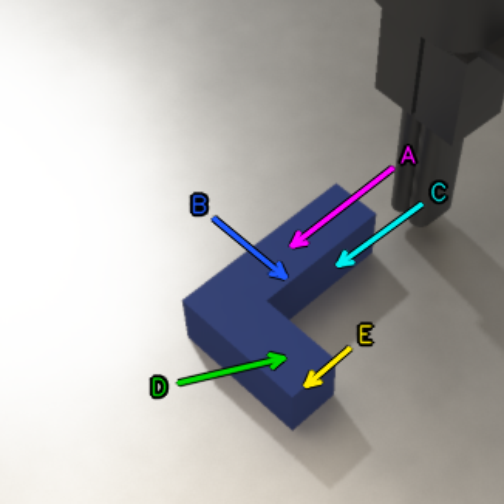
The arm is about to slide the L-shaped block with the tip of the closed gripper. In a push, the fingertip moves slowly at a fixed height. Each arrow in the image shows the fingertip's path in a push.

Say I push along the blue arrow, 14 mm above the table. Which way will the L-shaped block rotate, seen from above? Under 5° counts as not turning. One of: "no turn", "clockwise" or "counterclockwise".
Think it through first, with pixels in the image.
The push goes from (214, 219) to (284, 276).
In the image, it goes mostly right.
The center of mass is at (281, 301).
The push's line passes above the center of mass.
Pushing right, above the center of mass, turns it clockwise.
Answer: clockwise
